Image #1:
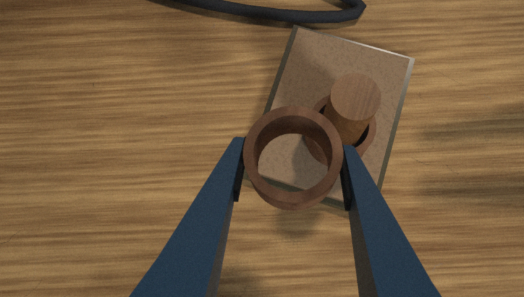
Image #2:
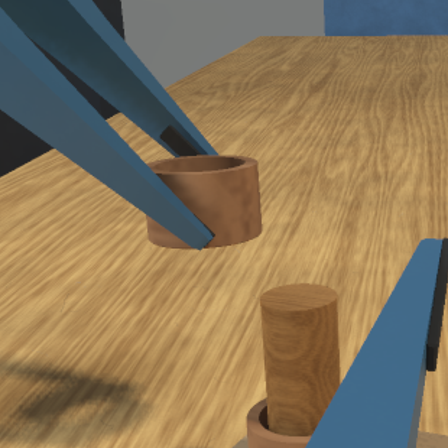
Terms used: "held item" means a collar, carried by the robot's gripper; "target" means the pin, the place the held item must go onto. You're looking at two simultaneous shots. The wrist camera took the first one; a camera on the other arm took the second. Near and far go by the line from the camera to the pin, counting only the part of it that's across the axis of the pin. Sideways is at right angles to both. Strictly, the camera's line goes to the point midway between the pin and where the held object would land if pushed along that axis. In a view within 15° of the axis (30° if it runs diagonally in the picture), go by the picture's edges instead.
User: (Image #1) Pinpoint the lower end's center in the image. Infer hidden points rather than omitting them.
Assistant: (292, 166)
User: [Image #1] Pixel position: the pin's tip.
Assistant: (355, 96)
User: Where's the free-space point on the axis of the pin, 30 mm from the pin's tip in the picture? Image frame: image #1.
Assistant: (374, 58)
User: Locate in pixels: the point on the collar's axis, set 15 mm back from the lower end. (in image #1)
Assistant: (292, 155)
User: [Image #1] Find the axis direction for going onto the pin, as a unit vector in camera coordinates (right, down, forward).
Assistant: [0.01, 0.27, 0.96]
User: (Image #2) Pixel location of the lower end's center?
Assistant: (206, 235)
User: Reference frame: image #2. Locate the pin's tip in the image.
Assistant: (298, 296)
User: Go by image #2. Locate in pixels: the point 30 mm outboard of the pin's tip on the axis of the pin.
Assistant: (292, 174)
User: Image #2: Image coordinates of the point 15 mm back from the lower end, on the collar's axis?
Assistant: (201, 178)
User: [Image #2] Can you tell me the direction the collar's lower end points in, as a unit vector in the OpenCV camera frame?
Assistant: [0.01, 0.96, 0.27]
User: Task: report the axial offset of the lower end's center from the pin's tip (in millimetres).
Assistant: 8.0 mm
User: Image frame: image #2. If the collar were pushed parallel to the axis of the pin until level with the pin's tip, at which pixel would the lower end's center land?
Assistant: (208, 263)
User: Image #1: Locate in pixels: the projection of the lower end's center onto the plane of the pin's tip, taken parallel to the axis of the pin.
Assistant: (291, 172)
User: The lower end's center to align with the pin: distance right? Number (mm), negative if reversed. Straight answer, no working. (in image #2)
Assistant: 21.6
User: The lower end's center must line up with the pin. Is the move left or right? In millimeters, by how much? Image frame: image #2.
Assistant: Right, 21.6 mm
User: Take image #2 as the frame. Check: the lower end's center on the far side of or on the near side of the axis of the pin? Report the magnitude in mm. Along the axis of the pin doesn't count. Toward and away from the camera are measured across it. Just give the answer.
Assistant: Far side, 29.5 mm
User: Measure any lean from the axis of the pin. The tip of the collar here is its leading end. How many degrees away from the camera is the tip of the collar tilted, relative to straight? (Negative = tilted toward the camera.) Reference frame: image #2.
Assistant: -3°
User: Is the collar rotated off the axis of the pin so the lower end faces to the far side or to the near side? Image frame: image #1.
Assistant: Far side
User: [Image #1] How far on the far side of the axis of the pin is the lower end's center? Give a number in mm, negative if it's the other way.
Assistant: -34.8
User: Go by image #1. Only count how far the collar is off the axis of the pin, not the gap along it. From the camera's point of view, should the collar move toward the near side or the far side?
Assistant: Toward the far side.
